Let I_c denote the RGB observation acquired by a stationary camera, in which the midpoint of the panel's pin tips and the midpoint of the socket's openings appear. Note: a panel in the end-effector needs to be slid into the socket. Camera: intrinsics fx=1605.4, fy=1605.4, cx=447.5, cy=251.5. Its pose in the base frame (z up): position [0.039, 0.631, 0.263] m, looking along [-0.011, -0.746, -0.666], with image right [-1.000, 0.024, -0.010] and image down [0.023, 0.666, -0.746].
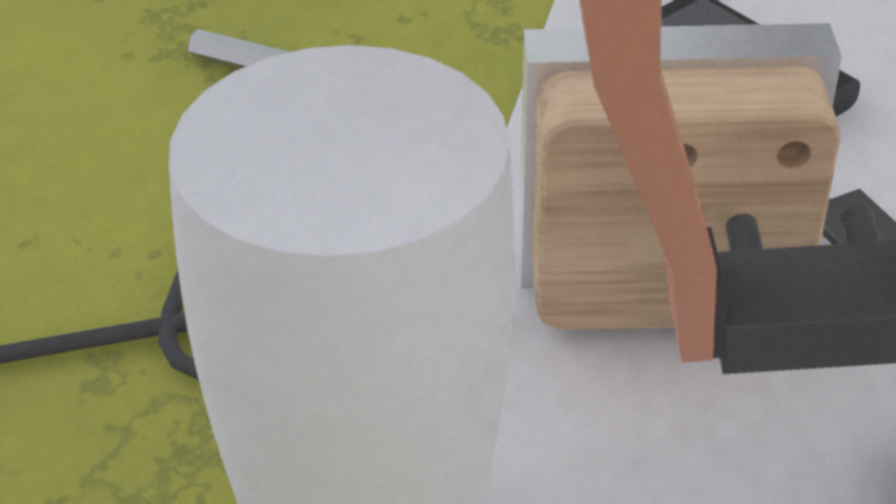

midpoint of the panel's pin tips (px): (798, 219)
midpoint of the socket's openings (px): (737, 156)
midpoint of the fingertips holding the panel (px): (820, 319)
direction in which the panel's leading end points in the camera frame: [-0.01, -0.68, 0.73]
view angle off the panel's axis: 44°
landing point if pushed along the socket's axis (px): (789, 188)
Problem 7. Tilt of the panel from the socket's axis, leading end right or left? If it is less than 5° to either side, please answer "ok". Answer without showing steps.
ok
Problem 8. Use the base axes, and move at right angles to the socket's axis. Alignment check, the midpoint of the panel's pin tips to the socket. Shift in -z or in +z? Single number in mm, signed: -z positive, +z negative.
-9.2
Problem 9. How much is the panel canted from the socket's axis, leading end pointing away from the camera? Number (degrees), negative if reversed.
-1
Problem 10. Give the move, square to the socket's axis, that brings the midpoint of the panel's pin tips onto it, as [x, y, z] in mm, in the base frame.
[12.2, 0.0, 9.2]
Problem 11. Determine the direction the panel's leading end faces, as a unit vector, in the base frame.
[-0.02, -1.00, 0.02]
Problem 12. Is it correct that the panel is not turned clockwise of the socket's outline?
Yes
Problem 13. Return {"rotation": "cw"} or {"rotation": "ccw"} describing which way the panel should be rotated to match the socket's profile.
{"rotation": "cw"}
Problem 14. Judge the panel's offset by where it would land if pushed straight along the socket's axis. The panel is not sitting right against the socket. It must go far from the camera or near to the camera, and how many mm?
Near to the camera, by 12.5 mm.
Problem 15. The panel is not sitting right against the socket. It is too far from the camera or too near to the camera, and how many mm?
Too far from the camera, by 12.5 mm.
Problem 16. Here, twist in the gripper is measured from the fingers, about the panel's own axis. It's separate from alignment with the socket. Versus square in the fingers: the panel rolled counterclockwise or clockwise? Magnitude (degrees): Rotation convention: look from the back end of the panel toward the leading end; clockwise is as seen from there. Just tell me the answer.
counterclockwise, 1°
